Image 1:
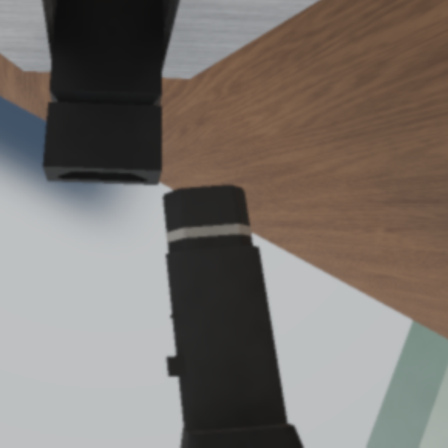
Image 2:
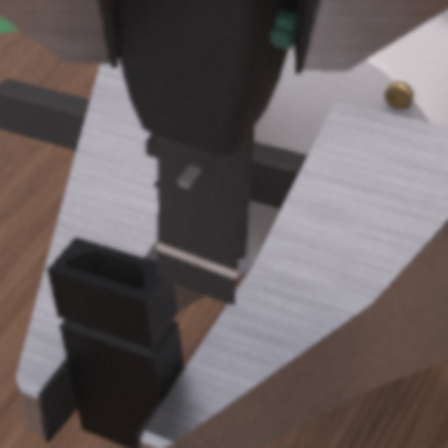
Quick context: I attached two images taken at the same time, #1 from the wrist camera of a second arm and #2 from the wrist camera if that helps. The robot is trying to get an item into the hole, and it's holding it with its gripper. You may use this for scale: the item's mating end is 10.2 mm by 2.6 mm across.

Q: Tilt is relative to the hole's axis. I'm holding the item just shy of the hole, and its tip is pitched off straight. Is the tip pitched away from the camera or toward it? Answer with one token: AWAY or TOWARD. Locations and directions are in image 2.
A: AWAY
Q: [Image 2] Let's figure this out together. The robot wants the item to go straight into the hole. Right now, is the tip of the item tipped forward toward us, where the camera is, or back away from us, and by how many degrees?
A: Back away from us, 4 degrees.
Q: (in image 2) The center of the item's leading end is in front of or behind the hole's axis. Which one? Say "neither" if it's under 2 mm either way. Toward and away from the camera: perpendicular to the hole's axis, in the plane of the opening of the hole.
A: in front
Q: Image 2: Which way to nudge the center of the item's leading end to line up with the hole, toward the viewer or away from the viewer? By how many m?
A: away, 0.0067 m
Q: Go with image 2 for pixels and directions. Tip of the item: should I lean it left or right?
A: Right.
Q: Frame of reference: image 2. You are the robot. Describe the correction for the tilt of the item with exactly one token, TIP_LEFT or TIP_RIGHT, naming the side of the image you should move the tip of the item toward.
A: TIP_RIGHT
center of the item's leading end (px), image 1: (204, 188)
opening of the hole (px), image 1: (102, 176)
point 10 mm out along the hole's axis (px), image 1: (98, 258)
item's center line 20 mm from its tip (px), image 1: (227, 367)
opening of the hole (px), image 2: (109, 267)
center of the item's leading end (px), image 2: (199, 284)
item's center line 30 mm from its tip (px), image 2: (206, 81)
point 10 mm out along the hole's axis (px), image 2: (98, 206)
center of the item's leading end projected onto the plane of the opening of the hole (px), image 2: (200, 292)
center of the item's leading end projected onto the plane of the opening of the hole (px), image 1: (204, 178)
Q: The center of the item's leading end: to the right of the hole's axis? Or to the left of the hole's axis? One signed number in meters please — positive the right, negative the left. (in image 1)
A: 0.0125
